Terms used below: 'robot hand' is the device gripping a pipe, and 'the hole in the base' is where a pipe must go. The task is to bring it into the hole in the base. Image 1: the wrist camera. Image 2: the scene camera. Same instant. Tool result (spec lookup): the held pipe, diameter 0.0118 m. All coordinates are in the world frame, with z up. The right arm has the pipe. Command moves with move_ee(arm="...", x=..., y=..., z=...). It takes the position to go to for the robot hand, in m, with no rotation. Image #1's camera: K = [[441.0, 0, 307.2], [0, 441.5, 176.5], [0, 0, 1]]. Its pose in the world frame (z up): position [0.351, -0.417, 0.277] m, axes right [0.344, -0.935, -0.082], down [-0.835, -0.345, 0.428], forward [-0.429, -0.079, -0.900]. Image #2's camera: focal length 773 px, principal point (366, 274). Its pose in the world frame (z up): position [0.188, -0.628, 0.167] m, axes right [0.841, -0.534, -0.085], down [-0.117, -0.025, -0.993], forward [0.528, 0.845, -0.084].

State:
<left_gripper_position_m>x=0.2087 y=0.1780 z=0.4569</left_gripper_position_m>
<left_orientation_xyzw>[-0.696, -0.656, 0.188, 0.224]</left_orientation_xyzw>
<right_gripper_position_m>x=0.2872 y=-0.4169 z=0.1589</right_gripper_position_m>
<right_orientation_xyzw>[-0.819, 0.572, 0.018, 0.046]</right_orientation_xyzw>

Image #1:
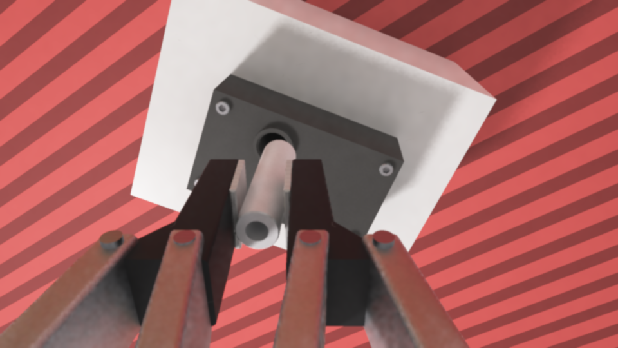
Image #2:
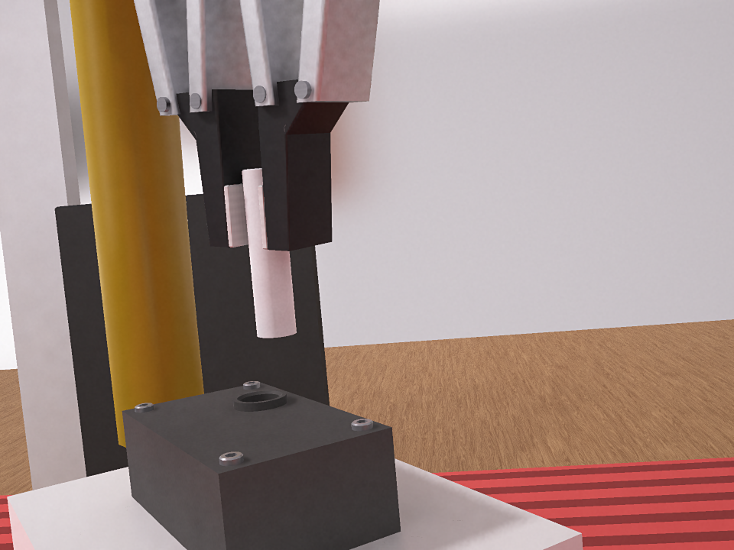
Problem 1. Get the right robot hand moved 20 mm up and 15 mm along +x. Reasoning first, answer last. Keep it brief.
Now at x=0.2872 y=-0.4169 z=0.1589
Move by x=0.0150 y=0.0000 z=0.0200
x: 0.2872 + 0.0150 = 0.3022
y: -0.4169 + 0.0000 = -0.4169
z: 0.1589 + 0.0200 = 0.1789
So: move_ee(arm="right", x=0.3022, y=-0.4169, z=0.1789)
